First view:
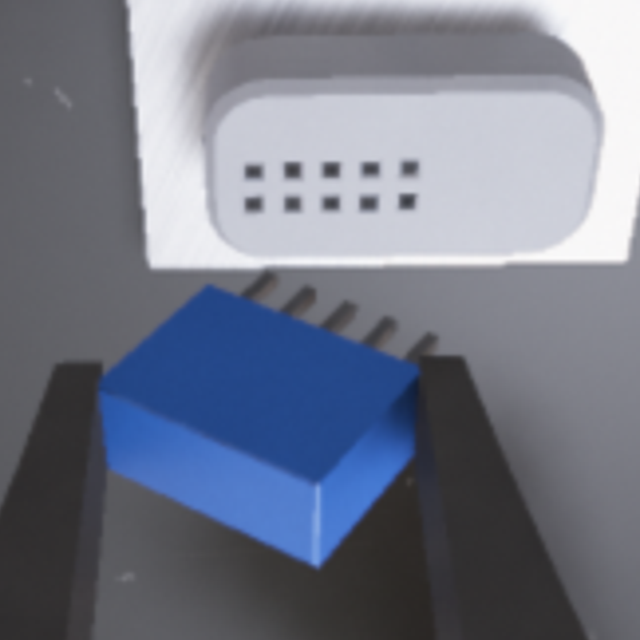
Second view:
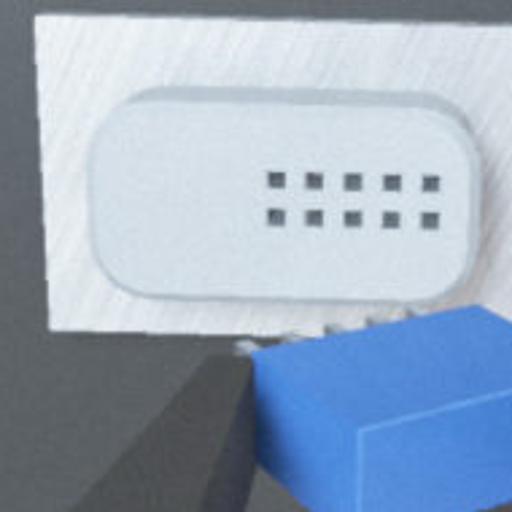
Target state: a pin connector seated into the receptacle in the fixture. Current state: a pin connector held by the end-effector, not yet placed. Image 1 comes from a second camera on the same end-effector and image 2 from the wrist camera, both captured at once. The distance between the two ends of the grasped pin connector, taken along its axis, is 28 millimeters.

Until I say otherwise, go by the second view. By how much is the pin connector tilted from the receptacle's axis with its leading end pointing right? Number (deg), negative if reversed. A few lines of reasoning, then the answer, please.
Leading end at (329, 352)
20 mm back along its center line: (435, 421)
If it were straight, that would be at (312, 435)
The difference has a component of 118.7 px right
At about 10.8 px/mm, that's 118.7 / 10.8 = 11.0 mm
Its tail end leans asin(11.0 / 20) = 33° that way, so its leading end points left
So: -33

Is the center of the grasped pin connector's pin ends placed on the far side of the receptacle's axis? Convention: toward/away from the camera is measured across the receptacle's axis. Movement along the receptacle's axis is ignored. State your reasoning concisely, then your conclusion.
The second view: leading end at (329, 352), receptacle at (353, 201)
The first view: leading end at (349, 326), receptacle at (331, 187)
Let g be the gap along the axis, d the offset away from the second view's camera, and s the offset to the right in the second view
s ≈ 0.9 mm
In the second view it looks 16.1 mm out along the axis: 0.28 g + 0.96 d - 0.01 s = 16.1
In the first view it looks 15.2 mm out along the axis: 0.54 g - 0.81 d - 0.24 s = 15.2
Solving: g = 37.4 mm, d = 5.9 mm
So: yes

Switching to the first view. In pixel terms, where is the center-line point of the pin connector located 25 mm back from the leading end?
(220, 458)

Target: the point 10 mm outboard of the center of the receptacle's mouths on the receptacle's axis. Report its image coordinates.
(334, 230)

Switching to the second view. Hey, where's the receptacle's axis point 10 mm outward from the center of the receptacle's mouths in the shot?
(348, 223)

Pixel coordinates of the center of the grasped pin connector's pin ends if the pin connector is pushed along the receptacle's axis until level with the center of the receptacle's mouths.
(351, 245)

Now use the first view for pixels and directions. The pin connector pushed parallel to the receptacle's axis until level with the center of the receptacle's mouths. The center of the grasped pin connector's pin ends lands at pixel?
(333, 147)
